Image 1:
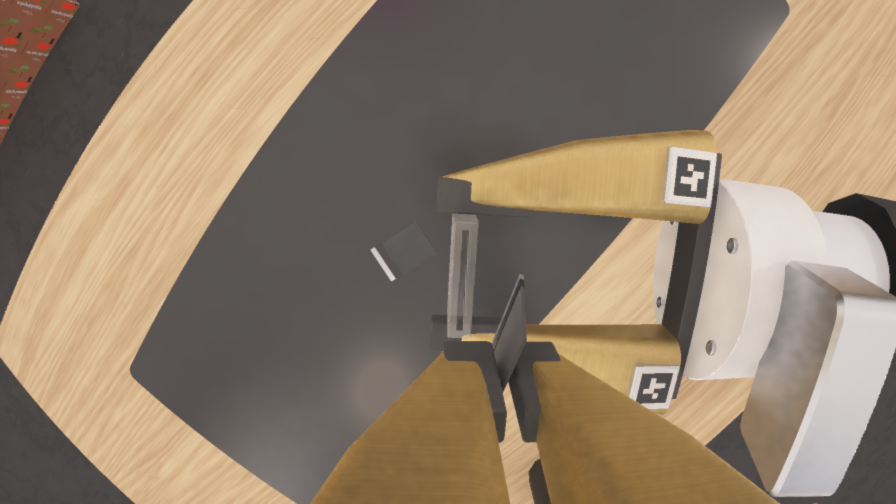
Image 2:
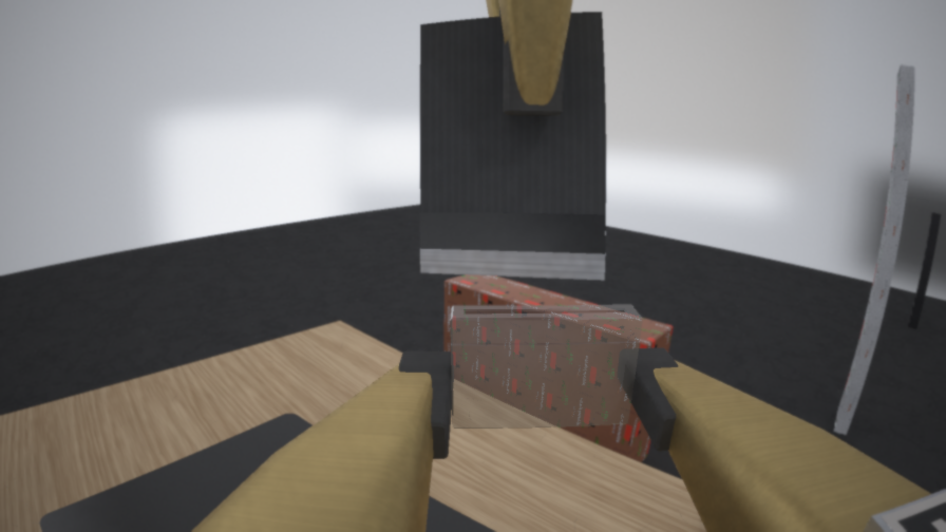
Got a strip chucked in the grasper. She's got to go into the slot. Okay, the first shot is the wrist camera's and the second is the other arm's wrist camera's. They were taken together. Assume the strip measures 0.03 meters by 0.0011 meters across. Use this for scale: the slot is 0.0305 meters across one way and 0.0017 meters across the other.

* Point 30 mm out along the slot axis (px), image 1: [467, 322]
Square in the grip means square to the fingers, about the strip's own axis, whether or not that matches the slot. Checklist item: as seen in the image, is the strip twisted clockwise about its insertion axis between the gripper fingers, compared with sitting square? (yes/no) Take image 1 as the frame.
Yes
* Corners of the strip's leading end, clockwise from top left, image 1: [519, 274], [523, 275], [485, 367], [481, 366]
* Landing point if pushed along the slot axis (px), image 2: [508, 335]
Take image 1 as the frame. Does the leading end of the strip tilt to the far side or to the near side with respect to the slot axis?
Far side
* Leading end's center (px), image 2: [509, 275]
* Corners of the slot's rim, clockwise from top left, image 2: [465, 309], [623, 308], [626, 311], [464, 313]
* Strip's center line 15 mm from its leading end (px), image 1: [500, 345]
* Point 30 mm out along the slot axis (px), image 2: [552, 148]
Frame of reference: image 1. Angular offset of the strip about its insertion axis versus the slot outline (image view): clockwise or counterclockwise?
clockwise
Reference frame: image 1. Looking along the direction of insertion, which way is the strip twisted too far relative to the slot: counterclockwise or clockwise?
clockwise
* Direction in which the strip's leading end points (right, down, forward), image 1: [0.13, -0.24, 0.96]
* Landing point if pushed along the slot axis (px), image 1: [498, 309]
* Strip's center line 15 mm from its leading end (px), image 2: [510, 181]
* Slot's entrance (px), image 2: [546, 311]
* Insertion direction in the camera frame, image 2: [0.00, 0.96, 0.28]
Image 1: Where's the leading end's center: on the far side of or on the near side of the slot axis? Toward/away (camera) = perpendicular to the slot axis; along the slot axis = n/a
Far side
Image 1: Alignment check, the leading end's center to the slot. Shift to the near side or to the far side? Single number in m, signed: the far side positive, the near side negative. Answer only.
-0.0106
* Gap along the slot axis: 0.0103 m
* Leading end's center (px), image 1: [502, 322]
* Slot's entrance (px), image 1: [462, 282]
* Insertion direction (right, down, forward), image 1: [-0.01, -0.25, 0.97]
